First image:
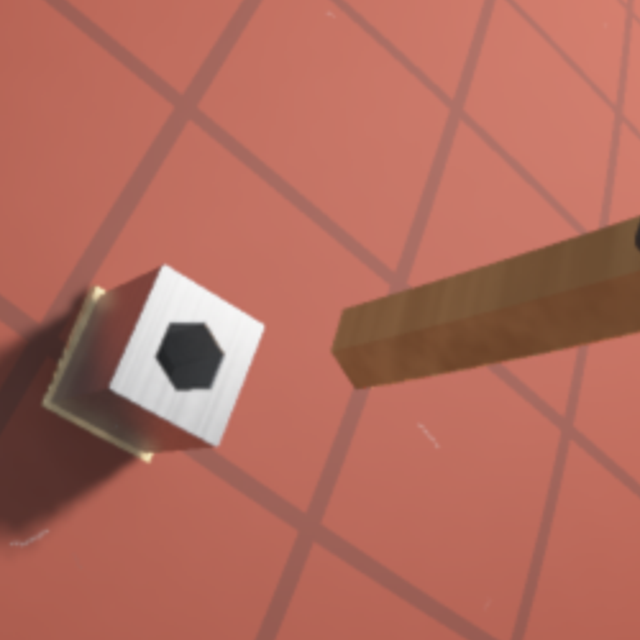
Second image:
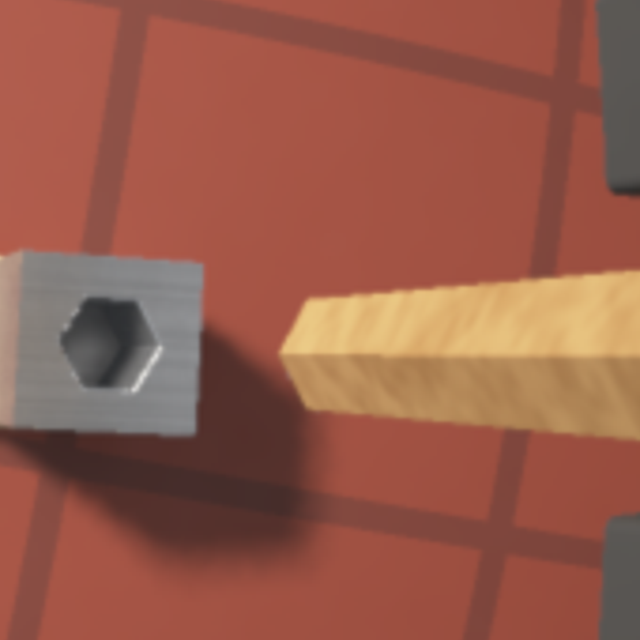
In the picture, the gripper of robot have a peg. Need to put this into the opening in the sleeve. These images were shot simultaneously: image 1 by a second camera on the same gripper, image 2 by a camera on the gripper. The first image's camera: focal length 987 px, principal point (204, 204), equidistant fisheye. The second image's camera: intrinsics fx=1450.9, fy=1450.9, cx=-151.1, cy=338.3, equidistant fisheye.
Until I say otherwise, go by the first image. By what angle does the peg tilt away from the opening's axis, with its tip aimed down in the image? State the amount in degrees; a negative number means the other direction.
0
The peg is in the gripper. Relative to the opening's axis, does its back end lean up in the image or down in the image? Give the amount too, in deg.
0°
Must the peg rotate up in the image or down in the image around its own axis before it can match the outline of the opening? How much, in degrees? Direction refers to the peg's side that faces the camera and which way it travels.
3° up
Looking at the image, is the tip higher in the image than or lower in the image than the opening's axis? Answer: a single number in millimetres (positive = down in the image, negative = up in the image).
+4
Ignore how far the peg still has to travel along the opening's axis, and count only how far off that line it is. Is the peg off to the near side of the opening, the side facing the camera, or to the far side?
near
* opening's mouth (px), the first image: (190, 355)
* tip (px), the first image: (367, 347)
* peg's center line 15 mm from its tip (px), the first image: (481, 318)
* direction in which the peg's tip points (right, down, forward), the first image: [-0.48, 0.26, 0.84]
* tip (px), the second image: (335, 354)
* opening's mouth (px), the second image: (110, 344)
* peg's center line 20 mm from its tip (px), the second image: (476, 355)
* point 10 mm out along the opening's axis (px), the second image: (139, 343)
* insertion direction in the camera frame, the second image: [-0.09, 0.01, 1.00]
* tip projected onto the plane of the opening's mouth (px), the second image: (165, 353)
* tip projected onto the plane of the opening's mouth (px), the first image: (170, 392)
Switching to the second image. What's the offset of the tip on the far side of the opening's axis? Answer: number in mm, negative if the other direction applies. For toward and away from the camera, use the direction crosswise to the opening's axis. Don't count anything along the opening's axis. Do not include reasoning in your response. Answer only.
+6
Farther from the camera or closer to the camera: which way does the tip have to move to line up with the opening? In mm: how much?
6 mm closer
